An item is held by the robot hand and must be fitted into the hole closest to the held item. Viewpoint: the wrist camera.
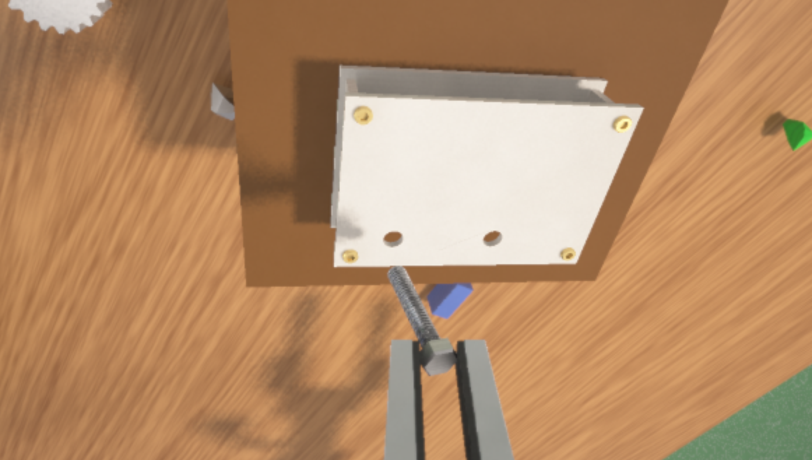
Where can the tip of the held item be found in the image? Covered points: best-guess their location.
(395, 272)
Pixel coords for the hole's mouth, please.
(393, 239)
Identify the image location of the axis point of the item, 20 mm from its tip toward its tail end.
(418, 318)
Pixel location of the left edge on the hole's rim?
(383, 241)
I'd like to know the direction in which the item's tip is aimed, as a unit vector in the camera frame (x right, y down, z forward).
[-0.29, -0.54, 0.79]
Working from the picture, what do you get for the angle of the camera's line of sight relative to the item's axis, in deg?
47
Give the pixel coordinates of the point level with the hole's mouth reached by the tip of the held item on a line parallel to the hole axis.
(387, 233)
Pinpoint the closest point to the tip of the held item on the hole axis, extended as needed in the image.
(402, 277)
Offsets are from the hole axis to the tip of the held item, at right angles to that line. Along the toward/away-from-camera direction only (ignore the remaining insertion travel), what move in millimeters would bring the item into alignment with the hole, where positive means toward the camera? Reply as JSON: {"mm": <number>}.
{"mm": -3.1}
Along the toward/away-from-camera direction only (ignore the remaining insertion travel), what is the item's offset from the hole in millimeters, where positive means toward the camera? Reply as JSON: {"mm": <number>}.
{"mm": 3.1}
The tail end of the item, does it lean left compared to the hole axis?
No
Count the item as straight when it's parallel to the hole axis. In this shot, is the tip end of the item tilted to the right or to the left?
It's tilted to the left.
